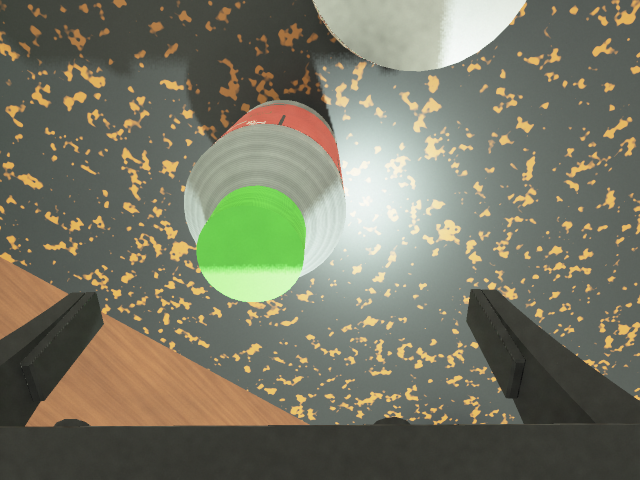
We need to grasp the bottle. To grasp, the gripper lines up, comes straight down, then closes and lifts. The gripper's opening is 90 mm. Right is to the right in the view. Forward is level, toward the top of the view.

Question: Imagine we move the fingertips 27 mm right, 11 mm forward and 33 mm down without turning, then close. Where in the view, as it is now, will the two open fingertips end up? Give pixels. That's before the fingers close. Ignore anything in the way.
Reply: (231, 217) and (529, 214)

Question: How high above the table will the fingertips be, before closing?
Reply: 90 mm

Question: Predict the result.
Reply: A finger hits the bottle on the way in.

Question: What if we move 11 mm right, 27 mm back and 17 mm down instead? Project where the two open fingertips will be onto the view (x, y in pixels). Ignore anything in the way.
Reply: (180, 353) and (477, 351)

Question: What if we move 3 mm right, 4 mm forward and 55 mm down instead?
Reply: (176, 215) and (432, 213)

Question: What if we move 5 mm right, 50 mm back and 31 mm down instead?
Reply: (180, 382) and (435, 380)

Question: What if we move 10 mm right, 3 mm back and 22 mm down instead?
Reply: (170, 276) and (477, 273)

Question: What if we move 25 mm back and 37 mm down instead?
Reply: (163, 312) and (426, 310)

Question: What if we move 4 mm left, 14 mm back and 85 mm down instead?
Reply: (186, 230) and (396, 228)
